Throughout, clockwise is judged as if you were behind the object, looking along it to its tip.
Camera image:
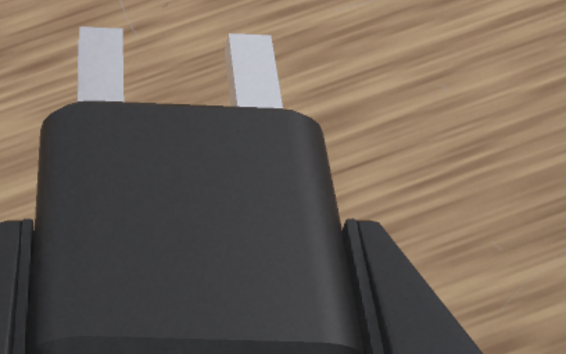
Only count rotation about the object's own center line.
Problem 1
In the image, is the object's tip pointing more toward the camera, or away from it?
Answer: away

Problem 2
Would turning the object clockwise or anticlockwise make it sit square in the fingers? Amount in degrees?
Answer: anticlockwise, 4.2°
